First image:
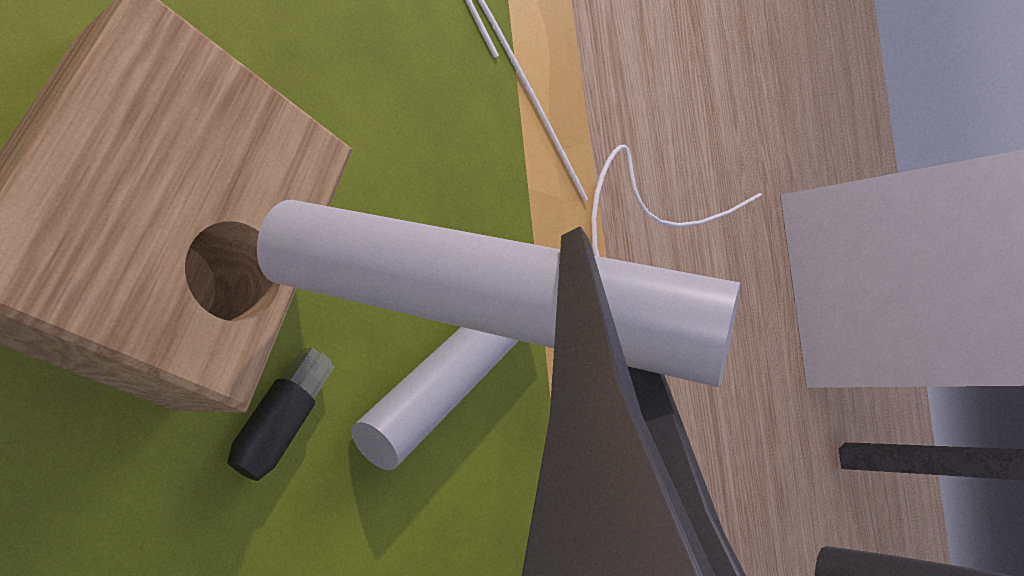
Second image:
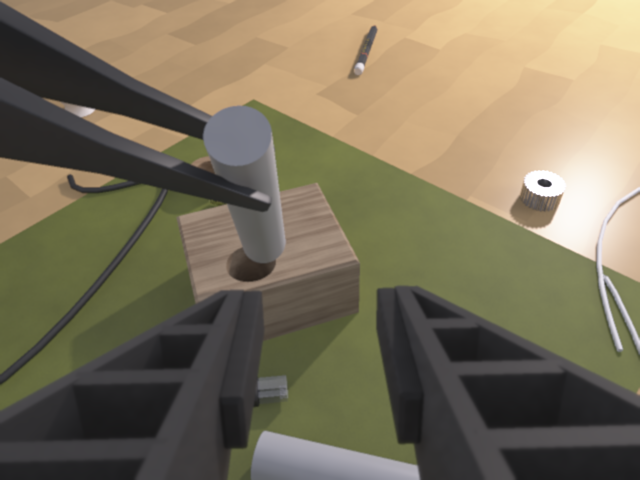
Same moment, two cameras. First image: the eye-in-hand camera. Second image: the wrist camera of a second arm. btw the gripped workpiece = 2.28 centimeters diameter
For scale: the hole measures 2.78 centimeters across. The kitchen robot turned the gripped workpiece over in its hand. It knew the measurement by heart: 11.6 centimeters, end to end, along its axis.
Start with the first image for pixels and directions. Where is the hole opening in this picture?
(235, 271)
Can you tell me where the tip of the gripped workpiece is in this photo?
(286, 241)
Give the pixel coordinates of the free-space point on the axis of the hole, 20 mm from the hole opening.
(274, 262)
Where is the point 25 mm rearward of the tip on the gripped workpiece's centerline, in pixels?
(366, 258)
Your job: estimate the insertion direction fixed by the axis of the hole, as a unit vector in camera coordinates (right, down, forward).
[-0.75, 0.10, 0.65]
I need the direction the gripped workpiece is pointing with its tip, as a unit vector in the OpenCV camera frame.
[-0.92, -0.19, 0.34]
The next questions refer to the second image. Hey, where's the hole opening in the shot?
(251, 263)
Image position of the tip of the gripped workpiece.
(264, 242)
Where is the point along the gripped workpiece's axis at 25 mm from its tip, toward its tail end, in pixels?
(260, 226)
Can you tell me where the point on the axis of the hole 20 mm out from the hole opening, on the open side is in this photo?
(246, 237)
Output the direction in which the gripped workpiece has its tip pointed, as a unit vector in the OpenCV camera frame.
[-0.03, 0.33, 0.94]
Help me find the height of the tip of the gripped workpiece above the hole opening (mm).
16
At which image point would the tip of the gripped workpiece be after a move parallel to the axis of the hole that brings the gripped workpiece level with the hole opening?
(267, 262)
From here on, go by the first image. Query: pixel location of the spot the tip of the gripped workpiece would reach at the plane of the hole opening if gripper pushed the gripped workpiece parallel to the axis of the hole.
(255, 250)
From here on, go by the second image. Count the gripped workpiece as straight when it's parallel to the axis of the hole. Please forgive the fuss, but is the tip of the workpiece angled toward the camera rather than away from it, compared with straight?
No
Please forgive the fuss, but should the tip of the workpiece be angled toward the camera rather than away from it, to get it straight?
Yes
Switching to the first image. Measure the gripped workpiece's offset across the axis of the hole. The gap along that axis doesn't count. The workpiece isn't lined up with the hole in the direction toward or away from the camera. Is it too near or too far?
Too far
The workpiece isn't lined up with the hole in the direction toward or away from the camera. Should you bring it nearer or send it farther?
Nearer
